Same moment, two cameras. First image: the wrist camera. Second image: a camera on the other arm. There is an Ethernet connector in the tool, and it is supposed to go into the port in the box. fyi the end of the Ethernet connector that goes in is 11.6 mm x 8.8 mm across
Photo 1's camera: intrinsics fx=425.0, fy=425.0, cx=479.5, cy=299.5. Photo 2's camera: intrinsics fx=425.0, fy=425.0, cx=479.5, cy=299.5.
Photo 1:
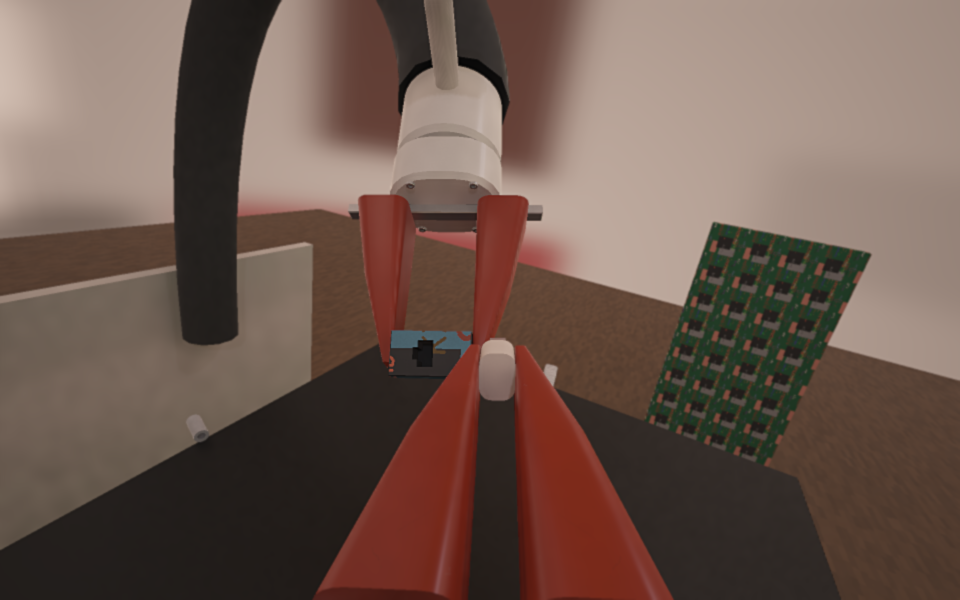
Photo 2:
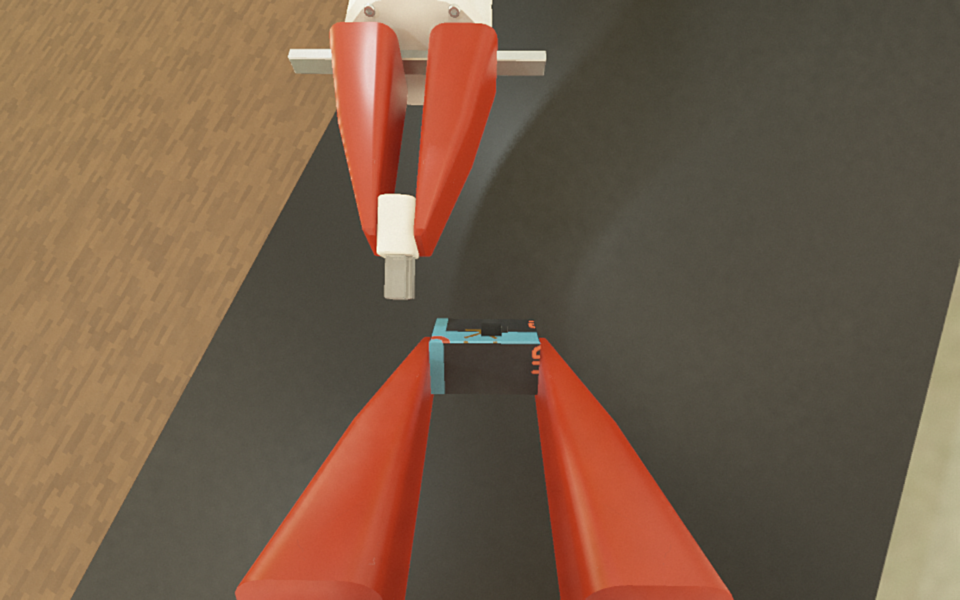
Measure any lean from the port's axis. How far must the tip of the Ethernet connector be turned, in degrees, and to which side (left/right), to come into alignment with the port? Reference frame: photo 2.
2 degrees, right
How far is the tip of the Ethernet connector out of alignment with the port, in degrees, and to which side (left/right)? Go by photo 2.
2 degrees, left
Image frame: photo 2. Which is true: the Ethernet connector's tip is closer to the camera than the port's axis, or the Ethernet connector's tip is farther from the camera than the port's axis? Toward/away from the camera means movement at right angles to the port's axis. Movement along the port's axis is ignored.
farther
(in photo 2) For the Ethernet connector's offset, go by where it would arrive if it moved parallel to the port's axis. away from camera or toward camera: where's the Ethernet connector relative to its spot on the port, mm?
away from camera, 2.9 mm
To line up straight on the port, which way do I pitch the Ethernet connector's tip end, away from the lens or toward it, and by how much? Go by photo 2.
Away from the lens, 21°
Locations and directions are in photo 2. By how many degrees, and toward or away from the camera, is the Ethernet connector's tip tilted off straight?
21 degrees, toward the camera.
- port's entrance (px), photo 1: (425, 353)
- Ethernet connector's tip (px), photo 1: (497, 351)
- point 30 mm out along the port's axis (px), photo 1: (412, 345)
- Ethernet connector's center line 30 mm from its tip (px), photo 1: (497, 372)
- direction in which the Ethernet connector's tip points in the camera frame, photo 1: [0.04, -0.14, 0.99]
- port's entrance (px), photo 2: (491, 329)
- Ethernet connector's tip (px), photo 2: (397, 298)
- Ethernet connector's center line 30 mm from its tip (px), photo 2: (399, 214)
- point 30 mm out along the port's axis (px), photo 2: (492, 248)
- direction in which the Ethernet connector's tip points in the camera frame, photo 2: [-0.01, 1.00, -0.03]
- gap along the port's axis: 1.17 cm
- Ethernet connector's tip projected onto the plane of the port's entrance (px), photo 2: (399, 329)
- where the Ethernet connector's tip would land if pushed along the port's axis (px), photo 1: (497, 353)
